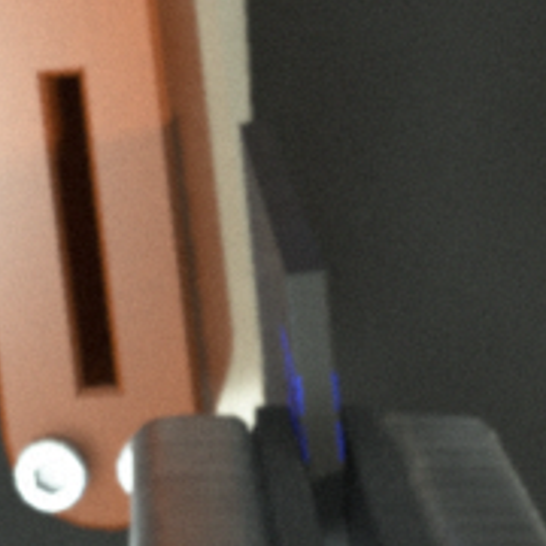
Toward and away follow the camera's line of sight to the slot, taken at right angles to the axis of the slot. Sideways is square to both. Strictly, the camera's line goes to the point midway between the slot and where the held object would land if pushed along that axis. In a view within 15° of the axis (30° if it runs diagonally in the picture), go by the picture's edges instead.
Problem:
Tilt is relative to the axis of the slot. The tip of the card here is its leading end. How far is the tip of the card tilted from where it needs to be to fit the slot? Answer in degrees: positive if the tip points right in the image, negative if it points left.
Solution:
-10°
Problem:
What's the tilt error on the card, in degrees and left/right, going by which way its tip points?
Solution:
10° left
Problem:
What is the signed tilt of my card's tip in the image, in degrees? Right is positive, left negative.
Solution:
-10°
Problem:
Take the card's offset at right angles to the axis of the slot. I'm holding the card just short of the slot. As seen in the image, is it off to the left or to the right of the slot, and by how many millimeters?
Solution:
To the right, 14.1 mm
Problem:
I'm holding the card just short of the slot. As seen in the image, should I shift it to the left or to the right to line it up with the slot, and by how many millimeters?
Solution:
To the left, 14.1 mm
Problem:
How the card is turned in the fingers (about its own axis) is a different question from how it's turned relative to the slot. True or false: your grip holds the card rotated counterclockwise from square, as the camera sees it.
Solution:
True
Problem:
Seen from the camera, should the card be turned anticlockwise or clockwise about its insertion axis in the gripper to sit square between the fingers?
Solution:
Clockwise
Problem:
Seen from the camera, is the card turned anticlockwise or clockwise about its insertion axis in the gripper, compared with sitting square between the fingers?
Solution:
Anticlockwise
